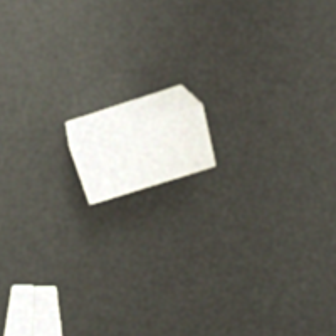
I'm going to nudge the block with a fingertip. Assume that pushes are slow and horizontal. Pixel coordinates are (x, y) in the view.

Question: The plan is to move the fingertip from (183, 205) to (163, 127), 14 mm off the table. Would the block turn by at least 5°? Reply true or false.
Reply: true
